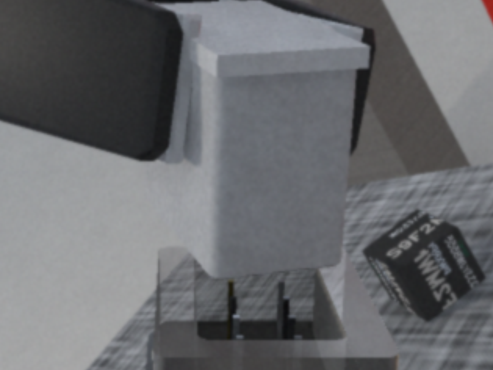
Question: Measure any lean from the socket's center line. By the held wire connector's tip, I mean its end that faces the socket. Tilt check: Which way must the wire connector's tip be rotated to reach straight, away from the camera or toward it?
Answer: The tip must be rotated 5° toward the camera.

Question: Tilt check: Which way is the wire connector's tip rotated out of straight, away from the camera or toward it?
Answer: The tip is rotated 5° away from the camera.

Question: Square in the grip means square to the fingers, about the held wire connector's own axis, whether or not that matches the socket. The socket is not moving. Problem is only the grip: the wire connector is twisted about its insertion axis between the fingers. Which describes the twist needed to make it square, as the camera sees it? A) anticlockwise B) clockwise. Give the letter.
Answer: A

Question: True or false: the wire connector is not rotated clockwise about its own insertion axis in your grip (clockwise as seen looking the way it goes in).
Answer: False

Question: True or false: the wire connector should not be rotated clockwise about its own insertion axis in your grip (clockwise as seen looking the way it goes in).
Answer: True

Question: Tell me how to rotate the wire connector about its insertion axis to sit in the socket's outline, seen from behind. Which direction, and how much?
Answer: Clockwise, 17 degrees

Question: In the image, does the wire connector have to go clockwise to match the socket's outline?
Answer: Yes.

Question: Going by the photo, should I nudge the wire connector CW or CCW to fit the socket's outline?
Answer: Nudge it 17° CW.

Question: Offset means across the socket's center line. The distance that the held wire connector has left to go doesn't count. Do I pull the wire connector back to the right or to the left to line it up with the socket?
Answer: right

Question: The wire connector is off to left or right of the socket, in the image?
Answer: Left

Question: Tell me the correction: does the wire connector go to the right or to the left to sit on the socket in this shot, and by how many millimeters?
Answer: To the right, 3.2 millimeters

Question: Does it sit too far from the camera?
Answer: Yes.

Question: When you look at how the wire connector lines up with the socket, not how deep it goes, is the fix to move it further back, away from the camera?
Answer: No
